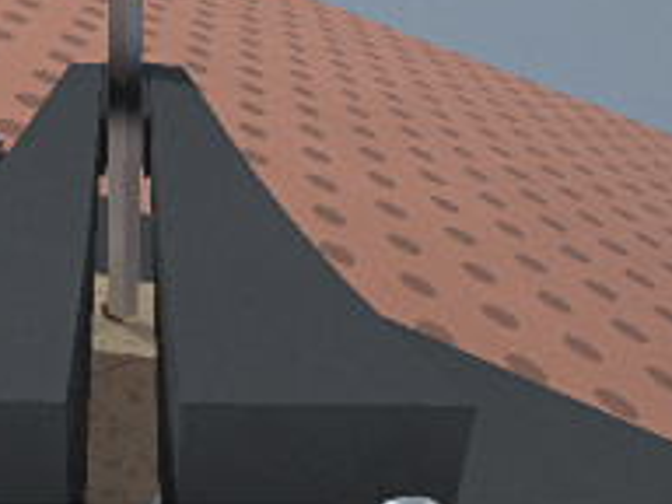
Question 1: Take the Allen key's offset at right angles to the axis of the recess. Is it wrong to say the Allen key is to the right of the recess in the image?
No
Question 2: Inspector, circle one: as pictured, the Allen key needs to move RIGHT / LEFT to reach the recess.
Left
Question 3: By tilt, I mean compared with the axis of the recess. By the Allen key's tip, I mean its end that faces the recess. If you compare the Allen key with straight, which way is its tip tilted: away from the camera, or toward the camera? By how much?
Away from the camera, 10 degrees
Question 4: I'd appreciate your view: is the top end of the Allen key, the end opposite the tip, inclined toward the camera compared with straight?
Yes
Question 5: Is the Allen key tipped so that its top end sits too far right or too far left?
left
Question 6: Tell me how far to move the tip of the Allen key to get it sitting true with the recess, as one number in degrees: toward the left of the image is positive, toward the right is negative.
17°
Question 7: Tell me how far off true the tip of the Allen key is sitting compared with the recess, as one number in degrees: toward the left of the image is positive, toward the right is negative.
-17°
